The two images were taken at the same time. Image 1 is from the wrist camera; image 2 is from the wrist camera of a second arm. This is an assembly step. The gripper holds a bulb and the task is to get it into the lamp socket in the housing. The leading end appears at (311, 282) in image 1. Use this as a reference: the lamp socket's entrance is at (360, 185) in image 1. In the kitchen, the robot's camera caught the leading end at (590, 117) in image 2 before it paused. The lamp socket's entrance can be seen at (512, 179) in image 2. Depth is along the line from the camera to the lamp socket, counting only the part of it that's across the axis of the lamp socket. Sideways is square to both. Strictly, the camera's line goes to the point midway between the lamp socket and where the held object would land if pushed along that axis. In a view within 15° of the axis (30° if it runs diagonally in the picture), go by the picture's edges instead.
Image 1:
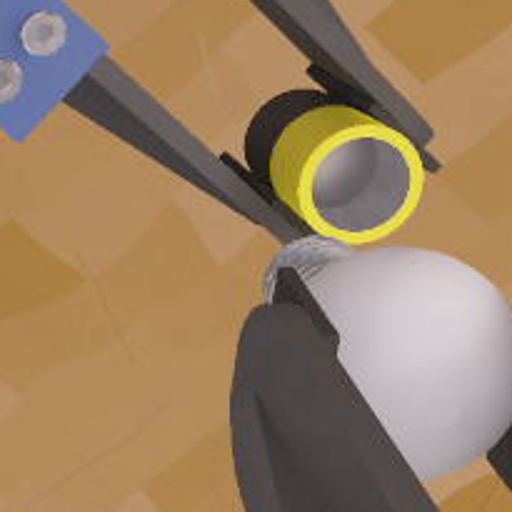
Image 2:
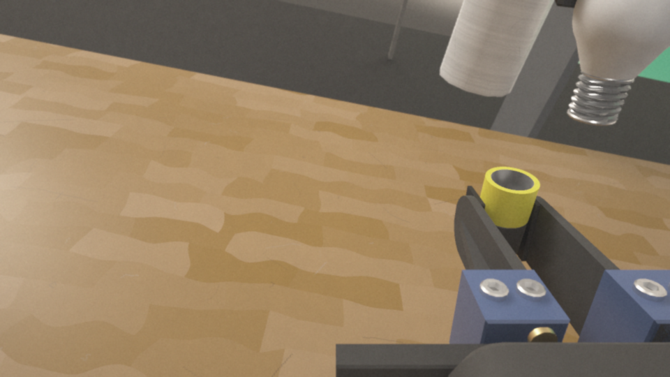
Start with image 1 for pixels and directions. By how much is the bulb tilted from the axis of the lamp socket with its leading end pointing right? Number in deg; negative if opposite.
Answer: 0
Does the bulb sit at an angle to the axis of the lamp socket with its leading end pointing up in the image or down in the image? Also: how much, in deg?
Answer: 0°
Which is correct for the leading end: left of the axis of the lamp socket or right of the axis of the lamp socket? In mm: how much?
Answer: 13.0 mm left
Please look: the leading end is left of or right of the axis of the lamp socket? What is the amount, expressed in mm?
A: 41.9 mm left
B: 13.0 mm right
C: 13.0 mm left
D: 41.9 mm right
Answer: C
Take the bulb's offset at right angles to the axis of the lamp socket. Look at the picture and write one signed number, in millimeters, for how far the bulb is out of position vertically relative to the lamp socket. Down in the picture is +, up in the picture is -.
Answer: +5.8 mm
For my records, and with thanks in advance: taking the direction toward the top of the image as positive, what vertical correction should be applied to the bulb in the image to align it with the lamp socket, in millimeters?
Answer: +5.8 mm
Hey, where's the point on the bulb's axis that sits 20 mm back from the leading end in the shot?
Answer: (372, 342)
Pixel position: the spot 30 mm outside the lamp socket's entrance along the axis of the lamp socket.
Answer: (456, 251)
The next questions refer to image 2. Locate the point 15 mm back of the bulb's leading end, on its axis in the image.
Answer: (612, 60)
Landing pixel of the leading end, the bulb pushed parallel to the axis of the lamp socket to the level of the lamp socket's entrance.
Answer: (562, 190)
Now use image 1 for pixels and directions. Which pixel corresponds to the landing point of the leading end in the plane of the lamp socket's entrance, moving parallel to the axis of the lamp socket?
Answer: (254, 227)
